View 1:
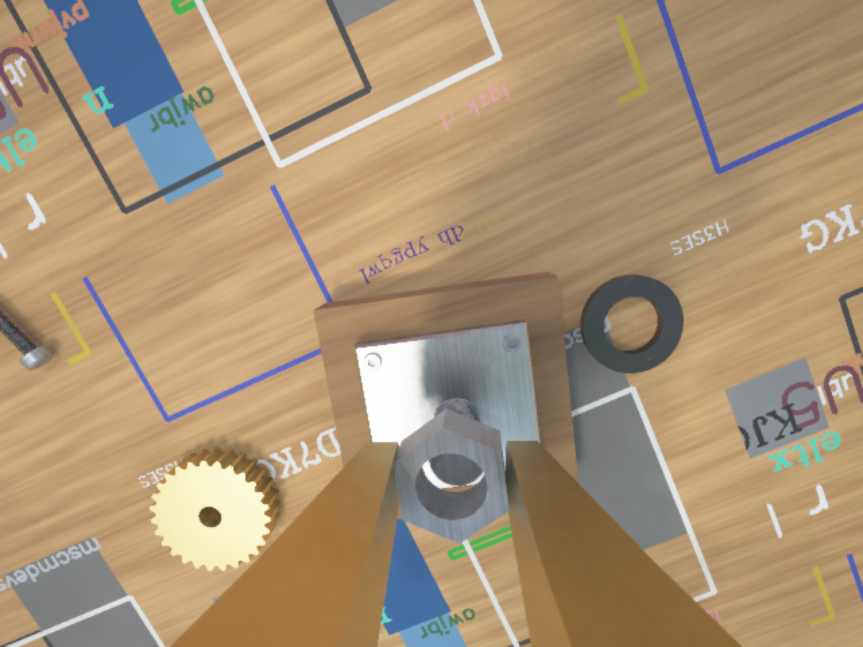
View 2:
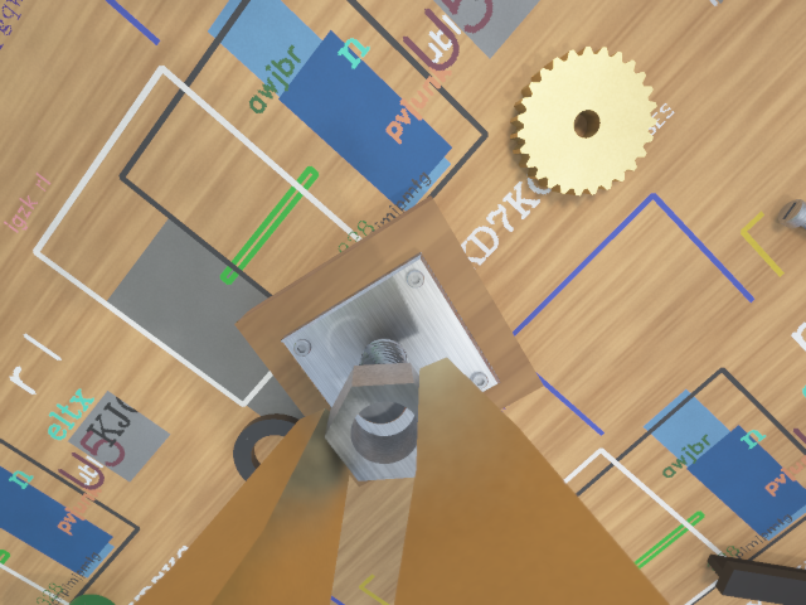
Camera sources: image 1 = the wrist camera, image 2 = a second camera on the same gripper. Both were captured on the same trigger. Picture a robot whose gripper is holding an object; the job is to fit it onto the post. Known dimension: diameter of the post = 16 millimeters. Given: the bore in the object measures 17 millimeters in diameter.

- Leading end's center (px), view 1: (454, 461)
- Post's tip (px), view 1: (457, 460)
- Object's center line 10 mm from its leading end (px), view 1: (452, 479)
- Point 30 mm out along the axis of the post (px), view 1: (459, 522)
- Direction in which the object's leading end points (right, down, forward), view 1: [0.08, -0.20, 0.98]
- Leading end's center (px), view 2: (384, 407)
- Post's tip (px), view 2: (380, 400)
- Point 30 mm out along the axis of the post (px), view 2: (373, 463)
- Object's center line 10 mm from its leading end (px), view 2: (385, 426)
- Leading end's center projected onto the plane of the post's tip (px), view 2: (385, 402)
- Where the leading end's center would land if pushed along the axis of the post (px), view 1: (454, 456)
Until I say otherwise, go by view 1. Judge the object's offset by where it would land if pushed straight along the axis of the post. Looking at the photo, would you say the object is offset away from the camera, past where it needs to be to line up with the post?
No
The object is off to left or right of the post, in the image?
Left
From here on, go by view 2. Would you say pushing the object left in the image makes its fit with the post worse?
No
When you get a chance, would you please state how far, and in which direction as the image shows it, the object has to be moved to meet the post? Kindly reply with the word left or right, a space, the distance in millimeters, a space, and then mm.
left 1.4 mm
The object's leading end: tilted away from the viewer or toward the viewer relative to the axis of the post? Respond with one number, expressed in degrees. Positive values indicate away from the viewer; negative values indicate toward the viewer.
2
